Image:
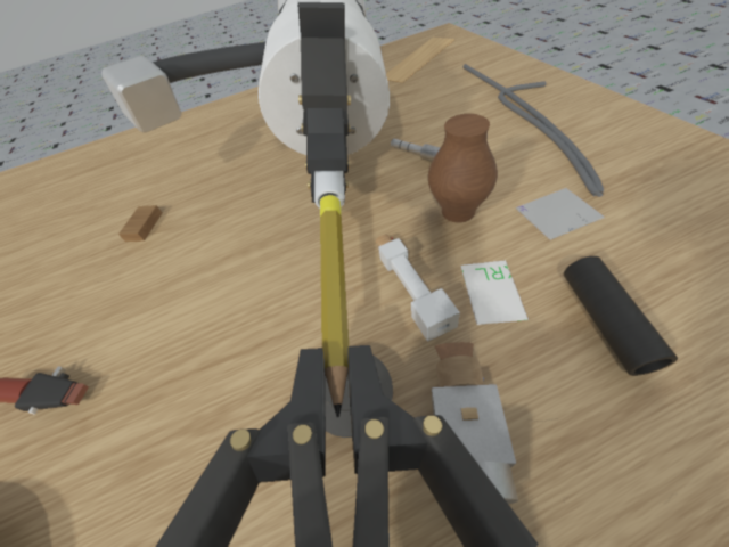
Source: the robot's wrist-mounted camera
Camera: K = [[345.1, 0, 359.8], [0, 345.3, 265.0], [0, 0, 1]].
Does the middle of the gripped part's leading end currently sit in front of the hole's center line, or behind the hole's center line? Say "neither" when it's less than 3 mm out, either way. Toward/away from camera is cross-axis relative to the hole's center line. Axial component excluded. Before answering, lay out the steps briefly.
Leading end at (330, 201), hole at (329, 201)
Gap along the axis ≈ 7.1 mm
Pushed straight in, it lands at (329, 190)
Its miss has a component of 11.0 px toward the viewer
Scale that way ≈ 1.54 px/mm
Offset = 11.0 / 1.54 = 7.1 mm
Answer: in front
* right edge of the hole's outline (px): (342, 201)
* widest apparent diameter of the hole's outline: 24 px
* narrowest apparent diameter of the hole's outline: 17 px
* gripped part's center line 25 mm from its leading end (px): (331, 245)
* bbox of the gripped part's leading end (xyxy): [322, 195, 338, 207]
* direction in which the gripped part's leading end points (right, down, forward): [-0.07, -0.83, 0.56]
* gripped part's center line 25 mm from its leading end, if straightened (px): (331, 244)
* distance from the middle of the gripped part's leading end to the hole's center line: 7.1 mm
